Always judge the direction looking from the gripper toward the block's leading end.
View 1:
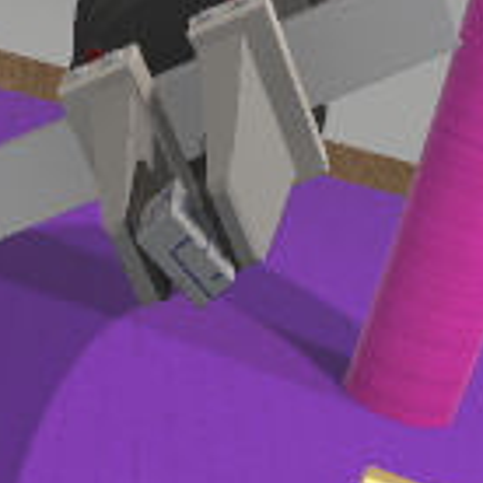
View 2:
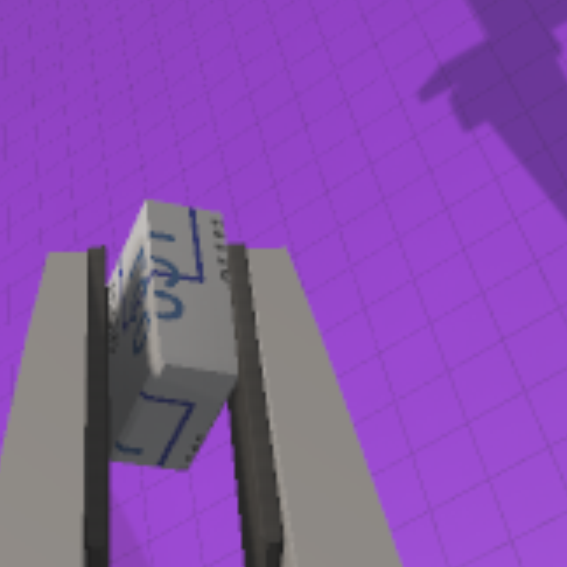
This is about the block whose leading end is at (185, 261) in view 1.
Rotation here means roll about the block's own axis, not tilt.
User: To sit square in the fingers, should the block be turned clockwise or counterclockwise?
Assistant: counterclockwise

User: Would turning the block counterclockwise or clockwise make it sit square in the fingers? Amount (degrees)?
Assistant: 18 degrees counterclockwise
